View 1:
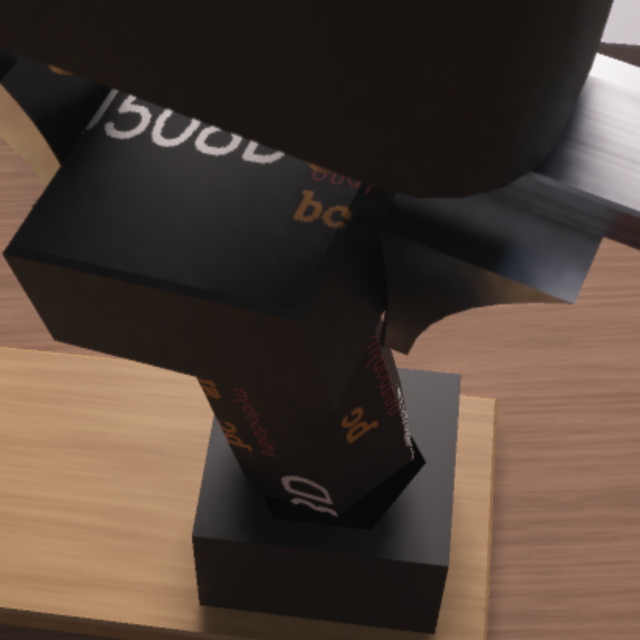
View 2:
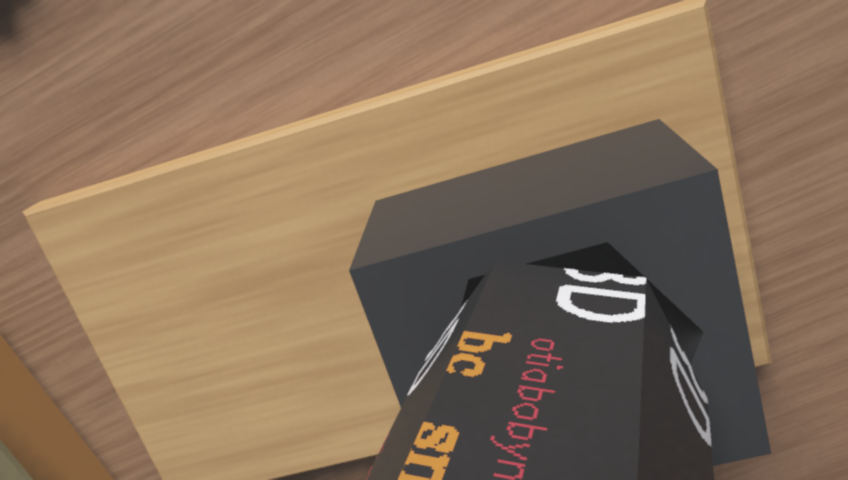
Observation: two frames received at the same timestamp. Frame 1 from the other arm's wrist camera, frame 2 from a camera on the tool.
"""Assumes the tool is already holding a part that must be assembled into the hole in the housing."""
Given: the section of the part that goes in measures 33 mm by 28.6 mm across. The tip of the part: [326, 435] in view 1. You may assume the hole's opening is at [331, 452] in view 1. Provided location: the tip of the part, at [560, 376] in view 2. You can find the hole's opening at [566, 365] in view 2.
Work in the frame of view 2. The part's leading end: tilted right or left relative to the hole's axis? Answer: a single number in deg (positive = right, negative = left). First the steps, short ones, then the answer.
Leading end at [560, 376]
10 mm back along its center line: [549, 428]
If it were straight, that would be at [571, 425]
The difference has a component of 21.9 px left
At about 9.42 px/mm, that's 21.9 / 9.42 = 2.3 mm
Its rear end leans asin(2.3 / 10) = 13° that way, so its leading end points right
=> 13
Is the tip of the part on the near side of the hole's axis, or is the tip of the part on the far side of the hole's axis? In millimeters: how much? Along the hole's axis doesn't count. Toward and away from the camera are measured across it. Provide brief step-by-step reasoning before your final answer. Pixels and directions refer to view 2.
View 2: leading end at [560, 376], hole at [566, 365]
View 1: leading end at [326, 435], hole at [331, 452]
Let g be the gap along the axis, d the offset away from view 2's camera, and s the offset to the right in view 2
s ≈ -1.0 mm
In view 2 it looks 1.1 mm out along the axis: 0.51 g + 0.86 d + 0.01 s = 1.1
In view 1 it looks 2.9 mm out along the axis: 0.52 g - 0.85 d - 0.09 s = 2.9
Solving: g = 3.8 mm, d = -1.0 mm
=> Near side, 1.0 mm
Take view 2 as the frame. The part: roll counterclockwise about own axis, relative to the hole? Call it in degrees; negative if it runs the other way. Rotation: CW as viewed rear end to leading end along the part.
-18
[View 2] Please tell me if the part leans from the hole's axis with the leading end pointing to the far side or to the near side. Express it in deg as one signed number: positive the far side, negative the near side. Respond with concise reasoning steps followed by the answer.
Leading end at [560, 376]
10 mm back along its center line: [549, 428]
If it were straight, that would be at [571, 425]
The difference has a component of 1.1 px to the far side
At about 7.94 px/mm, that's 1.1 / 7.94 = 0.1 mm
Its rear end leans asin(0.1 / 10) = 1° that way, so its leading end points to the near side
=> -1
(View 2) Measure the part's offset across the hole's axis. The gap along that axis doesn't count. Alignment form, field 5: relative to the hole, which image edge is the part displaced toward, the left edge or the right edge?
Left edge
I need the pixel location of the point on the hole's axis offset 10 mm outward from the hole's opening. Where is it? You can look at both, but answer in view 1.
[332, 421]
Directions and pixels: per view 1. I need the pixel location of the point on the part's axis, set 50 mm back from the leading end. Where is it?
[256, 254]
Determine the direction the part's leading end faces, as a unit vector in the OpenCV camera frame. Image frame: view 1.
[0.26, 0.60, 0.76]
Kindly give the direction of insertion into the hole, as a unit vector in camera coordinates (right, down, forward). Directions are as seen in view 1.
[0.03, 0.59, 0.81]
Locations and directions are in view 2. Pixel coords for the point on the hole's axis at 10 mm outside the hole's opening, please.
[577, 410]
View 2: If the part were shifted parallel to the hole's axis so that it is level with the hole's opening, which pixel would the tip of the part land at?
[557, 359]
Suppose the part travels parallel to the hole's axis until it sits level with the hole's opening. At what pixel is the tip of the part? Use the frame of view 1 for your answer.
[326, 446]
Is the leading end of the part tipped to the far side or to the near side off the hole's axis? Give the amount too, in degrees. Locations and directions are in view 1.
Near side, 1 deg
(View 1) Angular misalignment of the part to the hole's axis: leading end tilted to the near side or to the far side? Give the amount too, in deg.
Near side, 1 deg
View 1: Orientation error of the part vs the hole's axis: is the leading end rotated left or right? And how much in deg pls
Right, 13 deg
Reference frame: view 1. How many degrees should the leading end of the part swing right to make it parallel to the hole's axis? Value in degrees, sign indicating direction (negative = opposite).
-13
